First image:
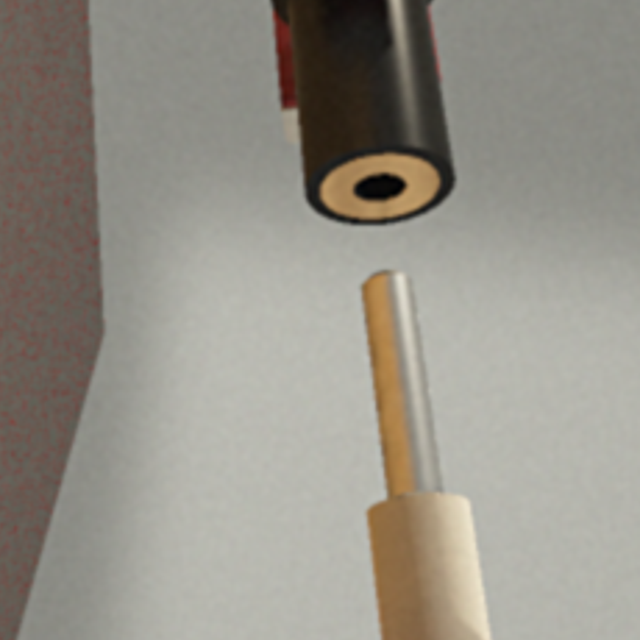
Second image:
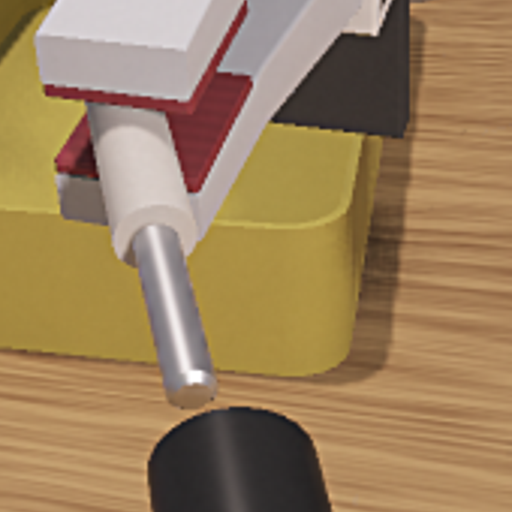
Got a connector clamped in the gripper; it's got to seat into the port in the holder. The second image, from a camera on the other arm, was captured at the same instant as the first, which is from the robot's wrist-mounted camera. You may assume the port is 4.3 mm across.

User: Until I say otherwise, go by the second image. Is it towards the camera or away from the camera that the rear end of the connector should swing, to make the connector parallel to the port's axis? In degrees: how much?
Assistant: 1.4° away
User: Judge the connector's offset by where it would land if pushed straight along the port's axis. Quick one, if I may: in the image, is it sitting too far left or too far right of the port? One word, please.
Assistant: left
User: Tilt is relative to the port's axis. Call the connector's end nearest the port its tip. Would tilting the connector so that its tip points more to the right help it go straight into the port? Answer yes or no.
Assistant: no
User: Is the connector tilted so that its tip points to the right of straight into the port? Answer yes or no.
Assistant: yes
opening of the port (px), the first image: (379, 187)
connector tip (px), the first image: (385, 277)
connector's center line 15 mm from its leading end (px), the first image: (411, 467)
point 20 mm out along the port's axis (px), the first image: (409, 425)
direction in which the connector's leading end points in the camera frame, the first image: [-0.04, -0.87, 0.49]
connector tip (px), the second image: (193, 396)
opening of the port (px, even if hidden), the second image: (232, 468)
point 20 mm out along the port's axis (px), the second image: (195, 277)
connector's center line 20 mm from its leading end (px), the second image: (151, 223)
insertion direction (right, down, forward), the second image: [0.00, 0.53, -0.85]
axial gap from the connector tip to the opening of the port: 7.1 mm
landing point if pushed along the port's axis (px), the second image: (206, 471)
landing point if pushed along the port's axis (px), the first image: (376, 199)
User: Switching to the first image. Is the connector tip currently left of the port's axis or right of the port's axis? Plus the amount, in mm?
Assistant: 0.4 mm left
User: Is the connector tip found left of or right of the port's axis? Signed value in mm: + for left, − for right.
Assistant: 0.4
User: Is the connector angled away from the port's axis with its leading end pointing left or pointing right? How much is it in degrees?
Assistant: 0.7° left
